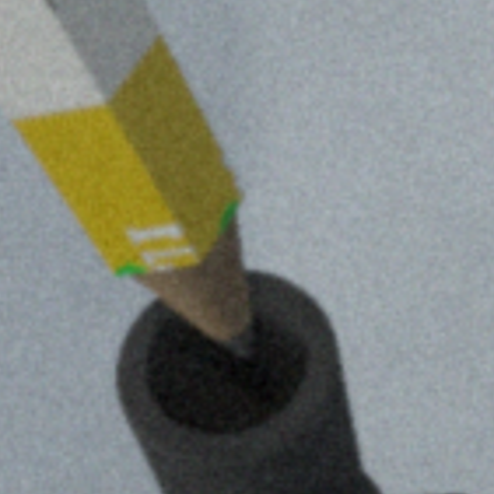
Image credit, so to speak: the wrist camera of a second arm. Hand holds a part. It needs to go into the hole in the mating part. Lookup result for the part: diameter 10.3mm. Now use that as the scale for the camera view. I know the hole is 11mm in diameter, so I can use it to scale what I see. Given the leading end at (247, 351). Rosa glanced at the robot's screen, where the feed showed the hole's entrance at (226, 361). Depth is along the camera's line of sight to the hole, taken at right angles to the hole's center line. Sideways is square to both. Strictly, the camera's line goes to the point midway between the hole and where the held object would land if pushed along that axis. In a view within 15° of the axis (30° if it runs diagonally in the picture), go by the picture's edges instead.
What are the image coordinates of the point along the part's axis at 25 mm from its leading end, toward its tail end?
(102, 107)
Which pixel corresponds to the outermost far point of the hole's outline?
(205, 295)
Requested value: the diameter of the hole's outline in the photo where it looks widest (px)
165 px
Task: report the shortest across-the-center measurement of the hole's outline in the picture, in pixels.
141 px
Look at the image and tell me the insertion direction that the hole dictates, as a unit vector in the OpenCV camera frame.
[-0.01, 0.52, 0.85]
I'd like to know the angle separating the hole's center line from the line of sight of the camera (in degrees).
29°
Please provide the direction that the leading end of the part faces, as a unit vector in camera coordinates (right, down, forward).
[0.18, 0.59, 0.79]
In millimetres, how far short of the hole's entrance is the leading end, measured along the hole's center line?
1.3 mm
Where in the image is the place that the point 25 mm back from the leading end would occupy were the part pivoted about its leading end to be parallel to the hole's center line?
(180, 136)
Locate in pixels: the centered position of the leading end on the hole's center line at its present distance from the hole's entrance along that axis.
(223, 353)
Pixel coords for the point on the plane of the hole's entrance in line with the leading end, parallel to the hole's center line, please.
(249, 360)
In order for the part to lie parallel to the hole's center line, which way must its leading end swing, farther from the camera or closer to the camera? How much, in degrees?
farther, 9°
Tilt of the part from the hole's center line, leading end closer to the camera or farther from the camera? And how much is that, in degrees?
closer, 9°
